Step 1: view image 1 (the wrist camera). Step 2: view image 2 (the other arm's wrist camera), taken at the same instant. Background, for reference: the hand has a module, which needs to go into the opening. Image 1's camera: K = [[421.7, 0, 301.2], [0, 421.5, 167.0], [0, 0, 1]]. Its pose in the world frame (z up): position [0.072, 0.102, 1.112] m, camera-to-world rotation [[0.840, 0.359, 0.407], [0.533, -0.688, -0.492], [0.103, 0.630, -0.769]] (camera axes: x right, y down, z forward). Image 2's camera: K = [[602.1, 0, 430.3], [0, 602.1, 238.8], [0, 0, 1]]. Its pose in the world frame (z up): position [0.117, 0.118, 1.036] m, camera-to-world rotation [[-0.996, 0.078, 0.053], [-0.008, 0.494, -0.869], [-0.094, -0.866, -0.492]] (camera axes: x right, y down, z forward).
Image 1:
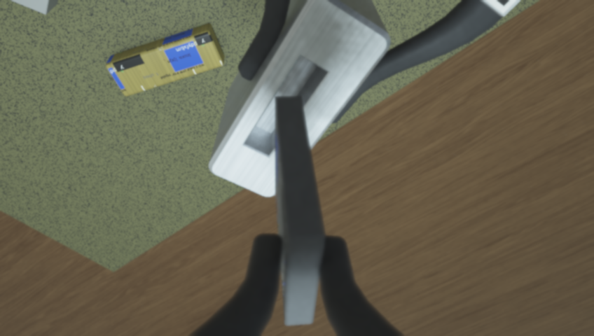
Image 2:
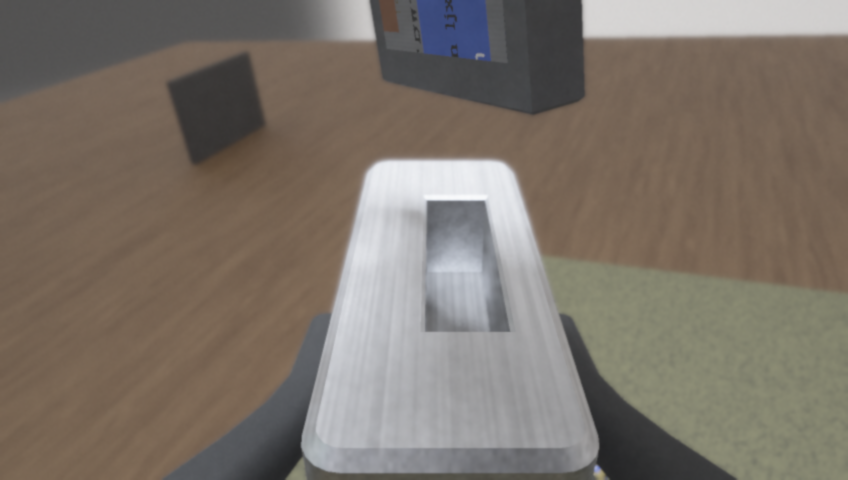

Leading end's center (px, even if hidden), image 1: [286, 146]
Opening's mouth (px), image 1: [283, 110]
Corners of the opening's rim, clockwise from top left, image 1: [300, 56], [328, 72], [269, 156], [243, 144]
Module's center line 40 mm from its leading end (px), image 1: [300, 266]
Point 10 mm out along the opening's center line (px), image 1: [282, 126]
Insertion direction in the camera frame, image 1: [-0.01, -0.61, 0.79]
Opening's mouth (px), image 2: [460, 250]
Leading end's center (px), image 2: [466, 90]
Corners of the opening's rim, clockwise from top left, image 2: [426, 196], [485, 196], [510, 329], [424, 329]
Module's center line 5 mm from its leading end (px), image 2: [461, 49]
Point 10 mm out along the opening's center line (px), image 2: [462, 188]
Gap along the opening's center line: 24.3 mm
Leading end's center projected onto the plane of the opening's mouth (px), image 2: [461, 260]
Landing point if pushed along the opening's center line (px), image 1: [287, 104]
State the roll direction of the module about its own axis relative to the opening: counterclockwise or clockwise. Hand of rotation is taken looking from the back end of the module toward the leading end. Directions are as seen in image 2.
Counterclockwise
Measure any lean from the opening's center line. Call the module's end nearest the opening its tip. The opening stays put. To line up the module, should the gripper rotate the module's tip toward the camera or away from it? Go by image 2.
Rotate the tip 2.7° away from the camera.
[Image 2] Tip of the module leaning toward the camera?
Yes
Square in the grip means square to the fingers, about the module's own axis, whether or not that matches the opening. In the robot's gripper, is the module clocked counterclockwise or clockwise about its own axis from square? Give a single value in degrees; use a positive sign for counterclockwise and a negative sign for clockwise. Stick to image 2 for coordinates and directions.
-0.4
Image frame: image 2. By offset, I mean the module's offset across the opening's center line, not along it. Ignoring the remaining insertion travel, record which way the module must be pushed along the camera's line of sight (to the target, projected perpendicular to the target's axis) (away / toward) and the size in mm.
Away, 2.8 mm
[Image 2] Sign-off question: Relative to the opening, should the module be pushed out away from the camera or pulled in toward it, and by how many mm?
Out away from the camera, 2.8 mm
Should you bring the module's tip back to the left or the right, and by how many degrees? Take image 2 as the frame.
The left, 8.0°
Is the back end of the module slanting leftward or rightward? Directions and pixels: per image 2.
It slants leftward.
